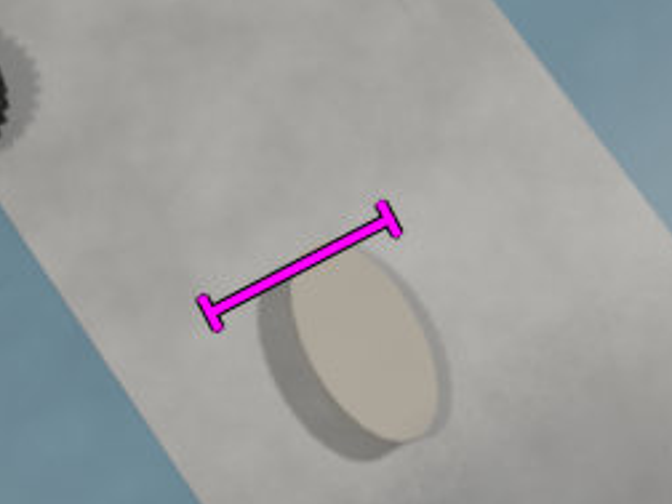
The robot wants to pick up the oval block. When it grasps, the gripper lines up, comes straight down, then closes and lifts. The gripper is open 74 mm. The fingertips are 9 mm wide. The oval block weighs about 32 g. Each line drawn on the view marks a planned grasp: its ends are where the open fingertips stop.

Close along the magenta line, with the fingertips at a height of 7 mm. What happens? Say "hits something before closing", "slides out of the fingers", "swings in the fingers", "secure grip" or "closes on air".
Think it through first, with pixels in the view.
Open fingertips: (210, 313) and (389, 219)
Way in: clear.
The fingers overlap it by 8 mm from their tips.
They meet a corner or a slope.
That's too steep for friction to hold.
Answer: slides out of the fingers
